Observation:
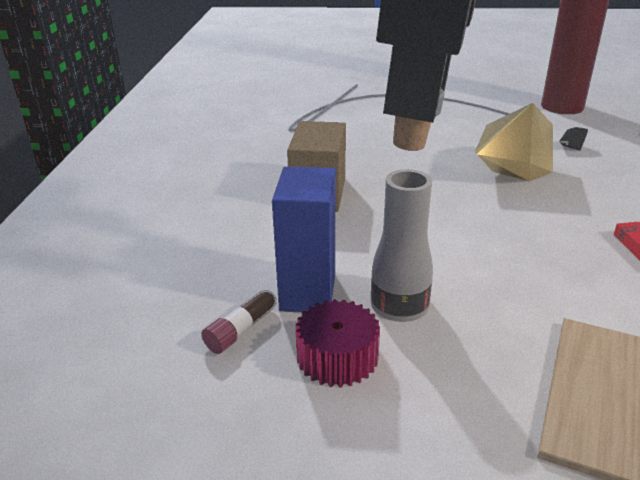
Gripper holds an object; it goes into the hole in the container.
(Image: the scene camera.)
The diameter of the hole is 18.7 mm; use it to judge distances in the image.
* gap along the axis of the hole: 22 mm
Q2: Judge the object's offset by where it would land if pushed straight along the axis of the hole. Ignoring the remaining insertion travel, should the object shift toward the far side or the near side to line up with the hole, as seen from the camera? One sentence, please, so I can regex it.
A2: It should shift toward the far side.
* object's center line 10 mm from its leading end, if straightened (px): (410, 125)
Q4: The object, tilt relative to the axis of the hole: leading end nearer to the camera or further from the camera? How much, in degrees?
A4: 0.4 deg further
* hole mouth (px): (408, 179)
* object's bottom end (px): (408, 143)
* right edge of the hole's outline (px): (426, 180)
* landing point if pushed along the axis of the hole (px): (406, 182)
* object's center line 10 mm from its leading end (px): (412, 125)
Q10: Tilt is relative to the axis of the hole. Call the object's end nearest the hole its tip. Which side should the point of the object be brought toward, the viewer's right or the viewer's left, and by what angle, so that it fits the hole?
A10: The viewer's right, 5.2°
